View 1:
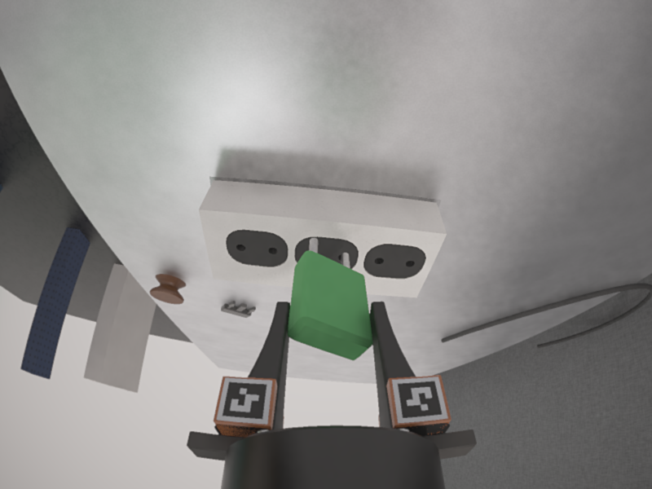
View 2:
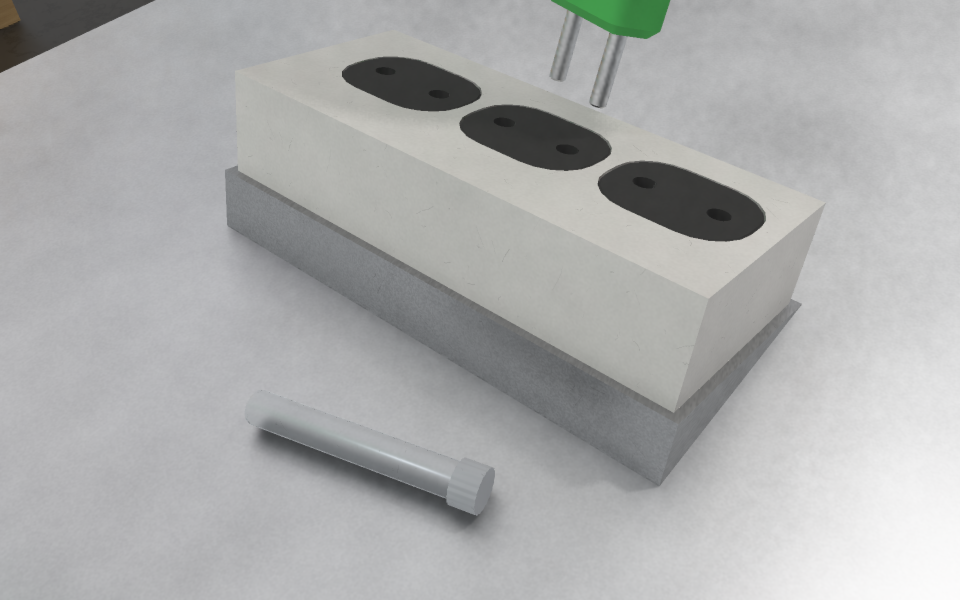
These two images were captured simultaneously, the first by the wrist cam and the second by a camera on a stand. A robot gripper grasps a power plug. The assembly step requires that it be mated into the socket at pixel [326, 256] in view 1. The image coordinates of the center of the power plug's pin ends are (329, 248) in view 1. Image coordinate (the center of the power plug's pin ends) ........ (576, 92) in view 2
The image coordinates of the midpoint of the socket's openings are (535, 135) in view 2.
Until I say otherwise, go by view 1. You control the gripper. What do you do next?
Swing the power plug's rear end 9° to the far side, pivoting on its tip. Roll it 25° counterclockwise, as seen from its rear end. Shift the power plug 2 mm left and 15 mm to the far side. Then push it straight in.
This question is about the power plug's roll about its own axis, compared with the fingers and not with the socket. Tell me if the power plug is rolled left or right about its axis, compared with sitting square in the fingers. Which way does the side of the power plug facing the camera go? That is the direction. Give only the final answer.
Right
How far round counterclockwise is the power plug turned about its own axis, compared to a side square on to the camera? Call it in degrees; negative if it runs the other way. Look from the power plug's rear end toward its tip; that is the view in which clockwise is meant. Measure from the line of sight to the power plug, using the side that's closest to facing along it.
-32
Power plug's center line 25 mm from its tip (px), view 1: (330, 279)
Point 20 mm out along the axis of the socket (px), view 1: (324, 283)
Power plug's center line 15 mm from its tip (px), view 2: (593, 32)
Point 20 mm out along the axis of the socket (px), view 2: (548, 55)
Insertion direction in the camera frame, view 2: [-0.12, 0.82, 0.56]
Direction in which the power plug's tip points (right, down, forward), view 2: [-0.23, 0.86, 0.45]
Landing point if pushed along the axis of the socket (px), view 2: (570, 121)
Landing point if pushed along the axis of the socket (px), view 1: (330, 237)
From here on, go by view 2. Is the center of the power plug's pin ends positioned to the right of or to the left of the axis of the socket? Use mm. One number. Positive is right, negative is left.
8
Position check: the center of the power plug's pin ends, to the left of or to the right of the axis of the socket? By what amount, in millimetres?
8 mm right
